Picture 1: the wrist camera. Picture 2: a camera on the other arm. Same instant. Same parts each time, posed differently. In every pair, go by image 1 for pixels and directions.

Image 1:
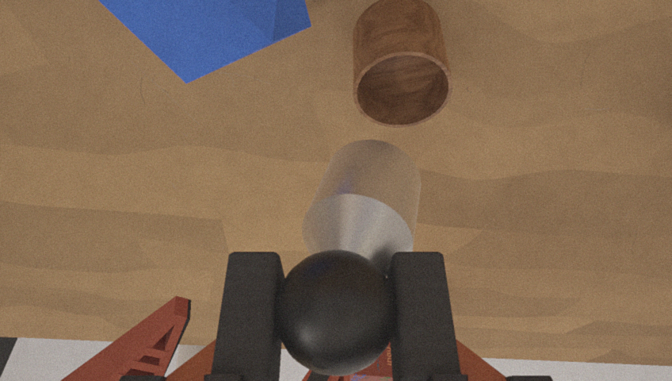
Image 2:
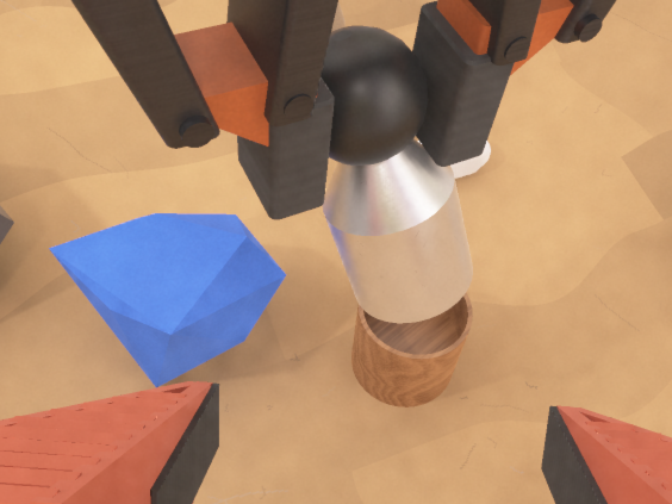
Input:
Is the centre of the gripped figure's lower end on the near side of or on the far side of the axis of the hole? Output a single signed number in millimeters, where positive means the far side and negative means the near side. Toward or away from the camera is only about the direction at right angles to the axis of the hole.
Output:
+5.9
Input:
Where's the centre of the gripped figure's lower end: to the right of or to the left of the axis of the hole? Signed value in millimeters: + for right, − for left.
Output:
-10.4
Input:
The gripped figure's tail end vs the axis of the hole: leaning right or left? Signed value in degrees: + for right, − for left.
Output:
-9
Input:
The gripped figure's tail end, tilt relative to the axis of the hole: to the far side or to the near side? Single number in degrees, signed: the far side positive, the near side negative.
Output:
-19

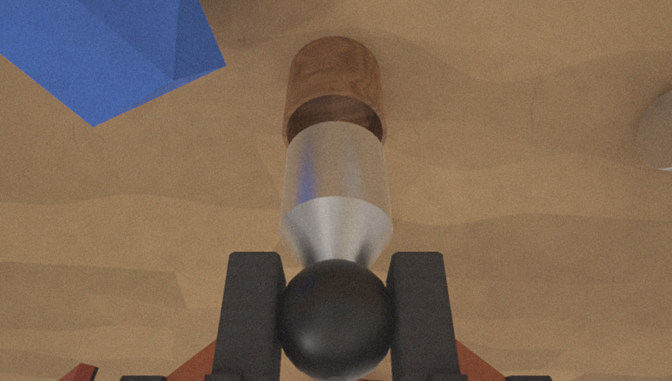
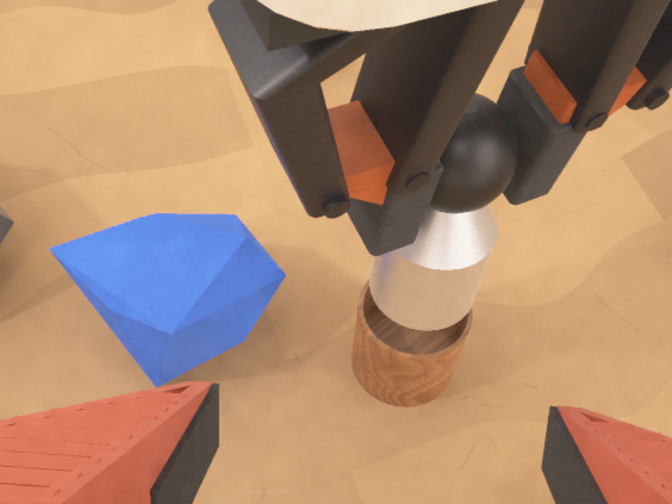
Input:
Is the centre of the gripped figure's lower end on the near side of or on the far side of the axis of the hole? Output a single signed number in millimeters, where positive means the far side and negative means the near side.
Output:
-0.1
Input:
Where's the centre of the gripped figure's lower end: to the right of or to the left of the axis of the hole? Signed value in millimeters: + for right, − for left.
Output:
+0.3
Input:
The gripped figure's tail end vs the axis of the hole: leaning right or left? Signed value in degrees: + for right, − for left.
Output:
0
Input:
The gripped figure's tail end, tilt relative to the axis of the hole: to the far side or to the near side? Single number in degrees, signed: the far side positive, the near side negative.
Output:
0

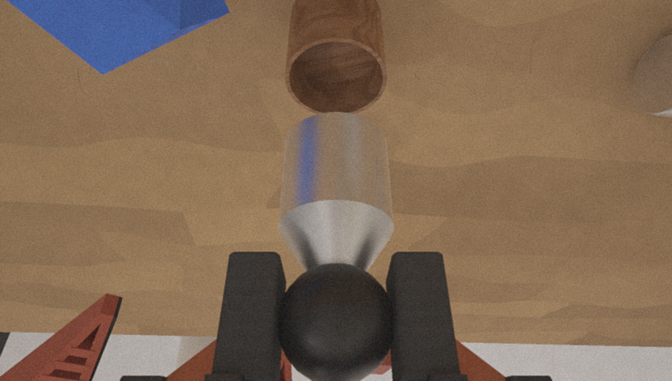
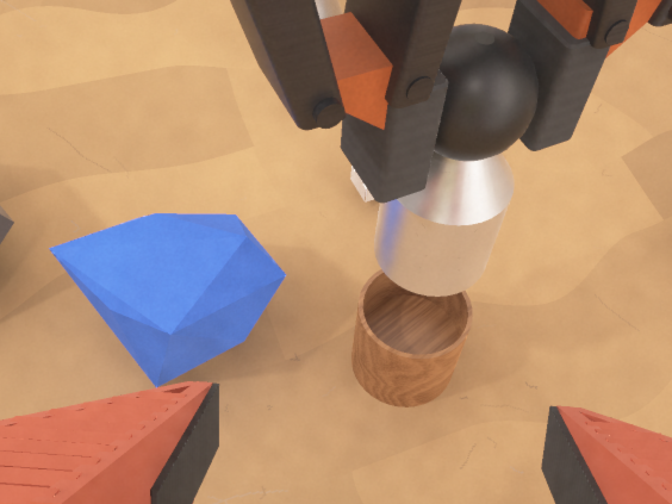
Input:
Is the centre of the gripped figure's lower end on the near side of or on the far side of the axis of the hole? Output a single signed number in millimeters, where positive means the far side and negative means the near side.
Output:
0.0
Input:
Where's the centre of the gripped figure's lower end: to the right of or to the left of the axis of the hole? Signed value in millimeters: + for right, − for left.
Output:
0.0
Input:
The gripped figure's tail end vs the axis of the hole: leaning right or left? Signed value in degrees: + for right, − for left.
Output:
0
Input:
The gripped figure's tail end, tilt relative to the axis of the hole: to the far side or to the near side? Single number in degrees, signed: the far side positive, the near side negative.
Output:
0

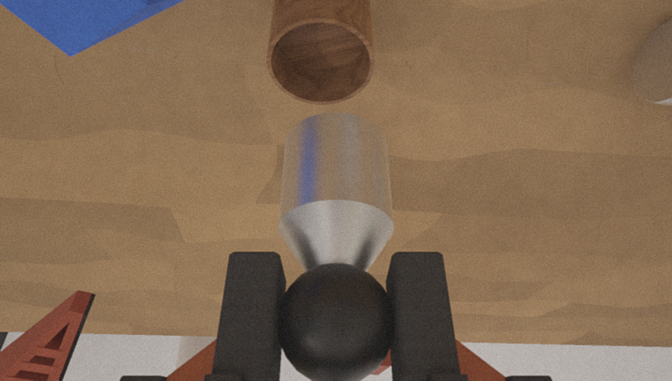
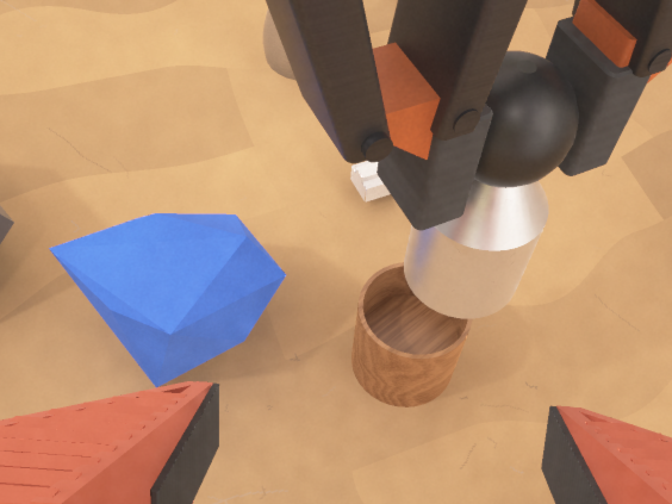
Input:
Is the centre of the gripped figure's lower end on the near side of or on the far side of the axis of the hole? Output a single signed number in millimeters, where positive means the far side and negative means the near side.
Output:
+7.1
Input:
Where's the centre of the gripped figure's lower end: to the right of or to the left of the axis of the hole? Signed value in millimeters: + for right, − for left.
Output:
+4.5
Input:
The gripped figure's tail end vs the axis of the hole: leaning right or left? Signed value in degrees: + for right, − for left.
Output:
0
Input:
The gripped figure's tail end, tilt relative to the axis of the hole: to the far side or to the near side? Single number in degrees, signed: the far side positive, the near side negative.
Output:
0
